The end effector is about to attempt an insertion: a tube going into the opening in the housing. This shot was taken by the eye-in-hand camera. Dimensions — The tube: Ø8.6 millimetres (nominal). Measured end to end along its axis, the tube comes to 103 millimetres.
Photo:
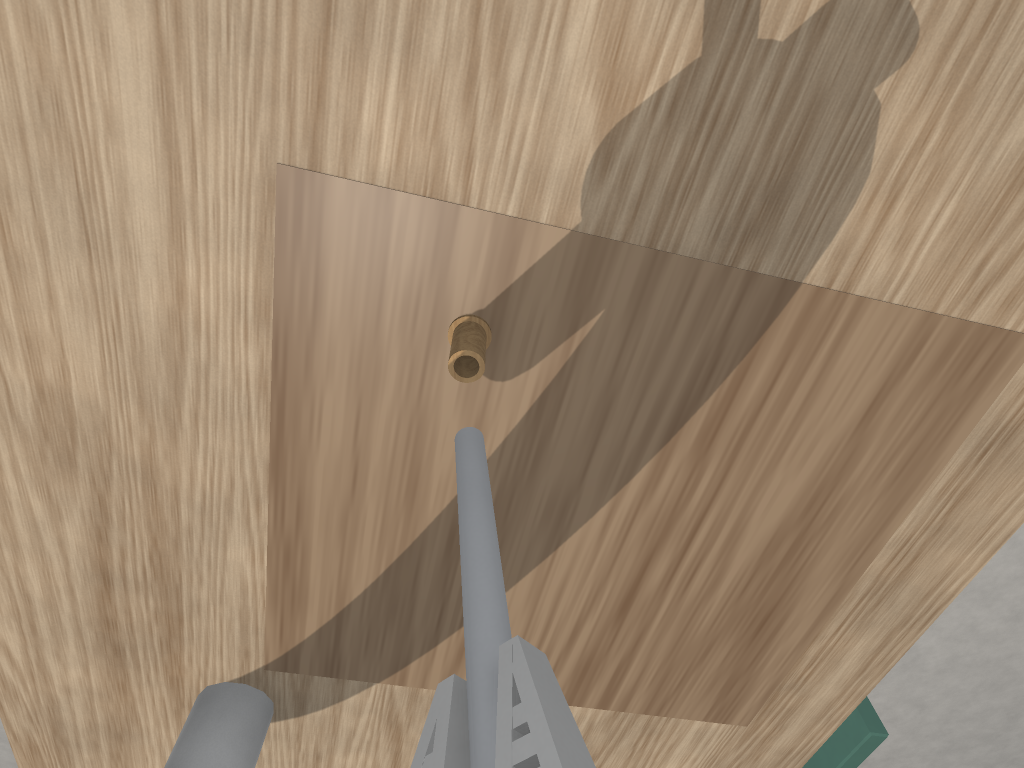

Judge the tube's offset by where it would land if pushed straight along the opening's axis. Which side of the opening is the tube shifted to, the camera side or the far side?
The far side, 2.4 mm.
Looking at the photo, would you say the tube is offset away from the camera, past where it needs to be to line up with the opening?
Yes
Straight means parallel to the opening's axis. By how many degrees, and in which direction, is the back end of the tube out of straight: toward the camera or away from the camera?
5.8°, toward the camera
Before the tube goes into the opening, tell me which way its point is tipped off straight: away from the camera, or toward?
Away
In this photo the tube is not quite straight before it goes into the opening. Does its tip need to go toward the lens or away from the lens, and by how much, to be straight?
Toward the lens, 5.8°
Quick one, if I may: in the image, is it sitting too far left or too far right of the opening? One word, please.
right
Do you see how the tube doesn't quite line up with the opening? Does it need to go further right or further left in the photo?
It needs to go further left.
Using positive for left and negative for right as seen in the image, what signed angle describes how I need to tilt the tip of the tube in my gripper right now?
-4.9°
